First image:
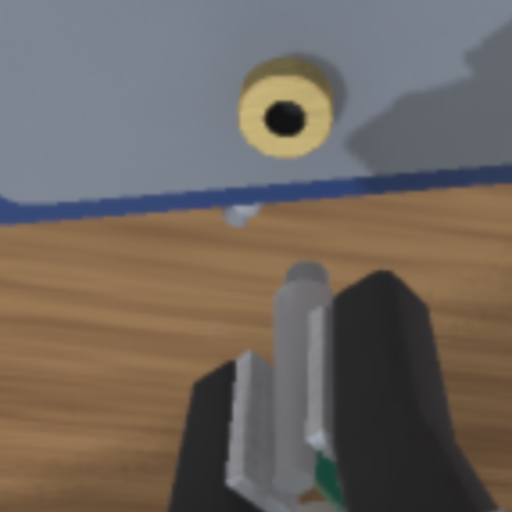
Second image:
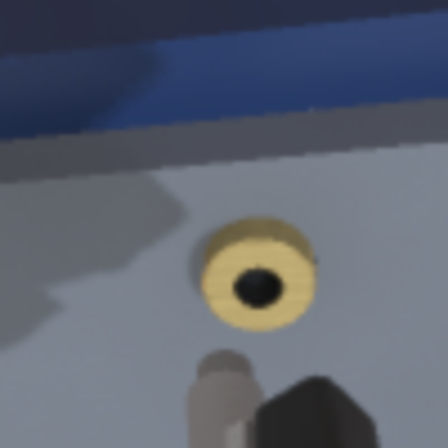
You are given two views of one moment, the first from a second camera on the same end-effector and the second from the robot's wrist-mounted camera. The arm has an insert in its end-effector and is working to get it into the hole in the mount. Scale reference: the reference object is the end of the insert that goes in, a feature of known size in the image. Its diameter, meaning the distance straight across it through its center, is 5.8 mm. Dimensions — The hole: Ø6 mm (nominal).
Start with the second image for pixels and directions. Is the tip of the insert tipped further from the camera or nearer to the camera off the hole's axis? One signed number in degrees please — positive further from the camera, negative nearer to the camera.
1

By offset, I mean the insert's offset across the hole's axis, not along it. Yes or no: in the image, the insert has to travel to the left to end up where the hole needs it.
No

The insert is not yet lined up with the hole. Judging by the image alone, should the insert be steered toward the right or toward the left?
Toward the right

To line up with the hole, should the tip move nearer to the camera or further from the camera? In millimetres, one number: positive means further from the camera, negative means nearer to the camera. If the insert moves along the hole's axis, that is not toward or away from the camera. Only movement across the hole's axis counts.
7.8

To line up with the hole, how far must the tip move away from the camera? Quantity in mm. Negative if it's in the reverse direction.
7.8
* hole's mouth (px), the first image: [285, 119]
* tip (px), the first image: [307, 276]
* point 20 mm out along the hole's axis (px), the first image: [280, 207]
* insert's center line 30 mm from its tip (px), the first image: [294, 461]
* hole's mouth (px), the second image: [258, 288]
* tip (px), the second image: [225, 370]
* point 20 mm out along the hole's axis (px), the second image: [258, 400]
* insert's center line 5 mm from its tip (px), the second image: [225, 402]
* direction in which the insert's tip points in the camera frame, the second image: [0.01, -0.69, 0.72]
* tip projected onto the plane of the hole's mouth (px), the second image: [228, 233]
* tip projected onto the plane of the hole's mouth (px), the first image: [310, 166]

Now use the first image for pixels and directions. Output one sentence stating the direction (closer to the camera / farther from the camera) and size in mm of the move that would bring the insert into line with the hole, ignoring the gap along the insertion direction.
Move it 7.6 mm closer to the camera.

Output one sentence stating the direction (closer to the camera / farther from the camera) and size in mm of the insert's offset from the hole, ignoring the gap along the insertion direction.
The insert is 7.6 mm farther from the camera.
